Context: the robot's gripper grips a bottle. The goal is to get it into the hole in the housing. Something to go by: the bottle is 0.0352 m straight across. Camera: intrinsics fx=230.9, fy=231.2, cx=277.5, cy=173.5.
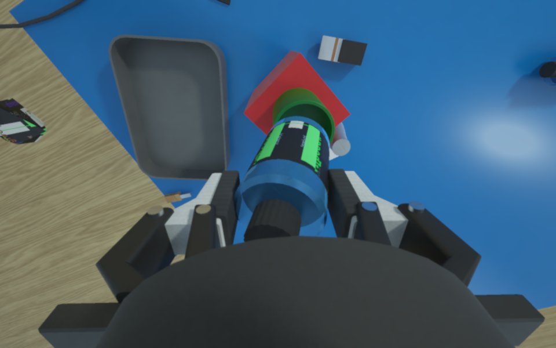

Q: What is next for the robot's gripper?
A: Tilt the bottle's rear end 13° right, pivoting on its leading end. Move the bottle 5.6 mm right and 3.3 mm away from the camera. Then slide it straight in.
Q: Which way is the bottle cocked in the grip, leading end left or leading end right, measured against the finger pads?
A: right
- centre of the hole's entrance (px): (303, 132)
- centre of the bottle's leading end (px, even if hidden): (297, 145)
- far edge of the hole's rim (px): (310, 156)
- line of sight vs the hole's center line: 20°
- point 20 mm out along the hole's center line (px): (307, 143)
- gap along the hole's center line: 25.6 mm
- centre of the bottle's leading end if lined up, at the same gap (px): (308, 147)
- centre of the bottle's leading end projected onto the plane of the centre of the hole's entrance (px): (294, 130)
